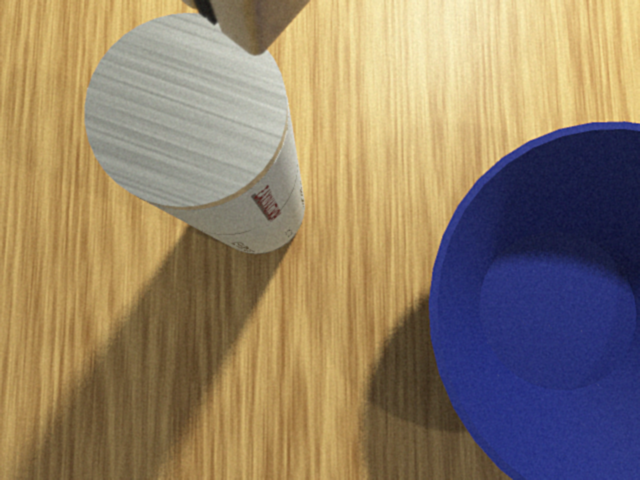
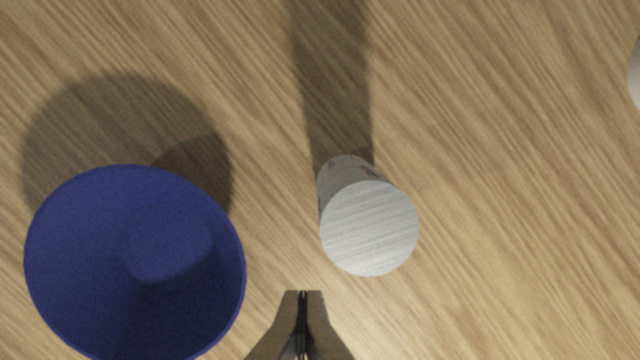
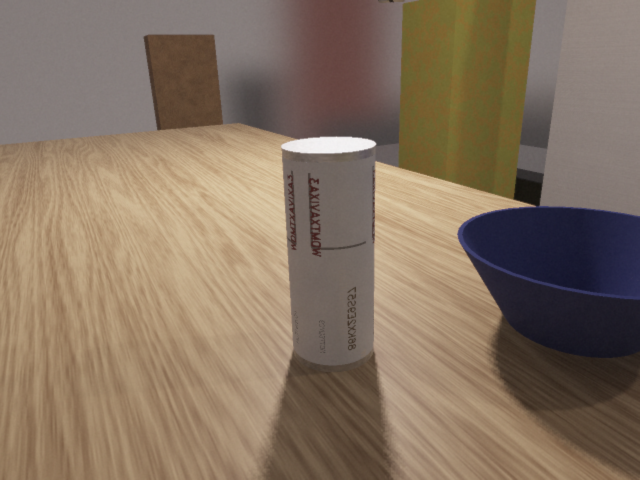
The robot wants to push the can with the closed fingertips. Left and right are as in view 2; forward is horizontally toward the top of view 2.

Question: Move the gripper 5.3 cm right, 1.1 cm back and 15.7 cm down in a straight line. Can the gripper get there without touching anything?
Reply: No.
